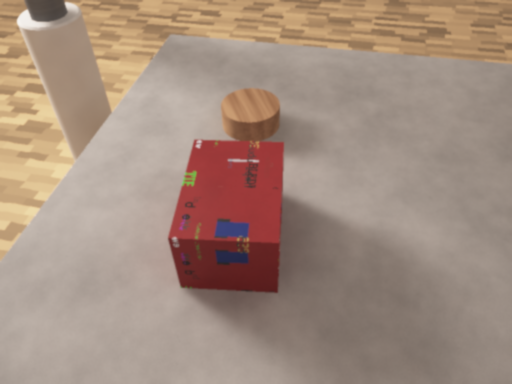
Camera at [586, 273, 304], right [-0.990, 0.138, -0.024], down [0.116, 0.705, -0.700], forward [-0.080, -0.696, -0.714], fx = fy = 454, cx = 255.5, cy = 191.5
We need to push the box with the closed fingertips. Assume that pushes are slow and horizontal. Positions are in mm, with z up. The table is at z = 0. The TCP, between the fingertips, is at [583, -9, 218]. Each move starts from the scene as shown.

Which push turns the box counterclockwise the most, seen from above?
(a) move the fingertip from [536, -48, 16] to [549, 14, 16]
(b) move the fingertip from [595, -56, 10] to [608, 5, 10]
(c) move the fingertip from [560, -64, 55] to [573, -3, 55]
(b)

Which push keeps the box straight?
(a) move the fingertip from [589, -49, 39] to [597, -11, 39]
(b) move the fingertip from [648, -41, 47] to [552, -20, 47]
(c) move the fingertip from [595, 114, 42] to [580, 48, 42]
(c)
